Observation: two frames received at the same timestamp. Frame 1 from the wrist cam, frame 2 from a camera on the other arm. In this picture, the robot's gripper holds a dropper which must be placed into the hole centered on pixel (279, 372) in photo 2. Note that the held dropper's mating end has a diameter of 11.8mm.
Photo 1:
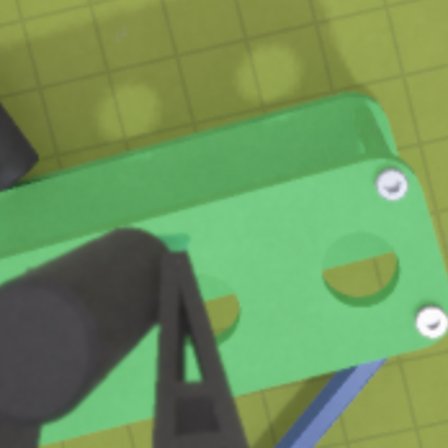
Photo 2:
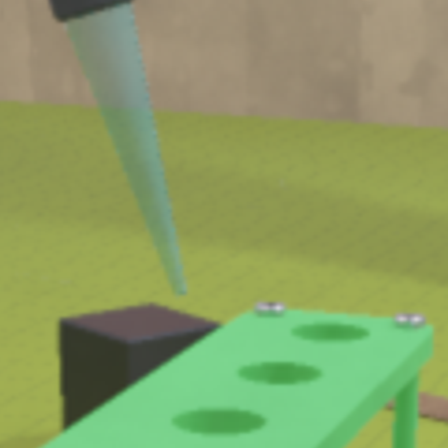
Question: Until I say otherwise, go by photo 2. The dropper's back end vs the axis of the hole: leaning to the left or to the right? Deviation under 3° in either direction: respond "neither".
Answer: Left

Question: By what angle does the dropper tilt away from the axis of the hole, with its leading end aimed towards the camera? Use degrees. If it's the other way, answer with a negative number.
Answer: 3

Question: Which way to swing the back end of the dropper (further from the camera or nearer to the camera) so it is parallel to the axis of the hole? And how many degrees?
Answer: Nearer, 3°

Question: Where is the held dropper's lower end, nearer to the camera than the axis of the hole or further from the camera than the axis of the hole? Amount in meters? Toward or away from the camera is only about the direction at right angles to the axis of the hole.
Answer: Further, 0.0089 m

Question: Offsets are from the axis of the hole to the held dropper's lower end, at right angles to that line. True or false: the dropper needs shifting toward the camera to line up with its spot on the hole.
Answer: True
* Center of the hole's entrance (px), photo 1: (201, 311)
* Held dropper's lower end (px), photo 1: (184, 239)
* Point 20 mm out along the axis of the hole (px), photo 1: (198, 360)
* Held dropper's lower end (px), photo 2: (180, 294)
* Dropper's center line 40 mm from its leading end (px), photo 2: (112, 63)
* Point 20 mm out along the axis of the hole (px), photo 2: (280, 259)
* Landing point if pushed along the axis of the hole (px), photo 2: (181, 360)
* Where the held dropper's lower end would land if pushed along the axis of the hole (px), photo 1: (187, 216)

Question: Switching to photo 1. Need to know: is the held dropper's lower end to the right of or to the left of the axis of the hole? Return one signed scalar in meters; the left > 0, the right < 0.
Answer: 0.0047
